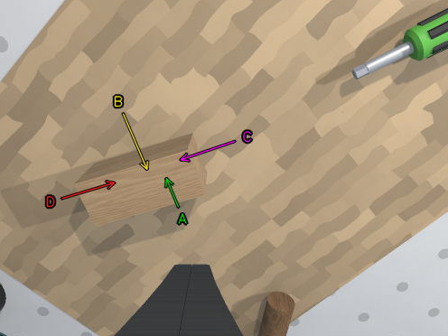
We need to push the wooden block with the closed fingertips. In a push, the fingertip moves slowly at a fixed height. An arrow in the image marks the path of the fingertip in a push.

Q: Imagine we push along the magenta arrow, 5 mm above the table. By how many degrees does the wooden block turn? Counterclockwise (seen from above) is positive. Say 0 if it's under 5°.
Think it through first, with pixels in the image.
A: The push goes from (235, 141) to (181, 159).
In the image, it goes mostly left.
The center of mass is at (145, 178). Projected to the push's height, it's at (150, 170).
The push's line passes through the center of mass.
Pushing left, through the center of mass, slides it with almost no turn.
Answer: 0
